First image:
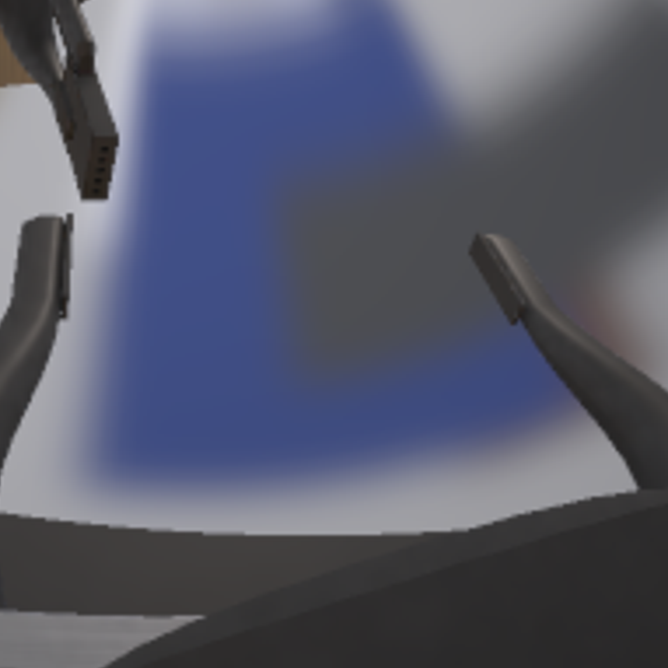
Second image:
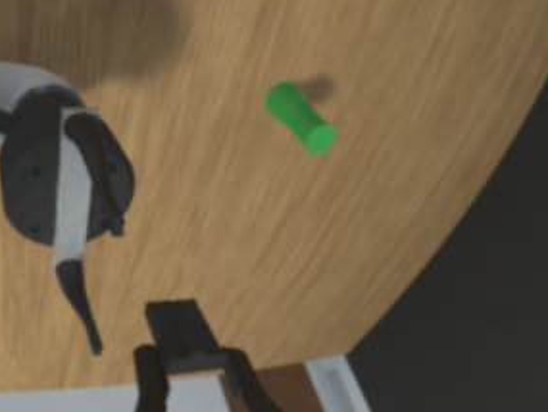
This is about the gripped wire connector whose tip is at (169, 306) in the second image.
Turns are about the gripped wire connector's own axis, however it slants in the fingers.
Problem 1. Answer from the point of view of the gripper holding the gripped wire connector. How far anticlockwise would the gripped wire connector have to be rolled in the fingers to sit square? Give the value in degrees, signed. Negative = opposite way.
-5

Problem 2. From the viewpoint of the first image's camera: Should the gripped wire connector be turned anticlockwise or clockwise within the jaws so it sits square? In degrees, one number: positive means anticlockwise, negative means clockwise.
5
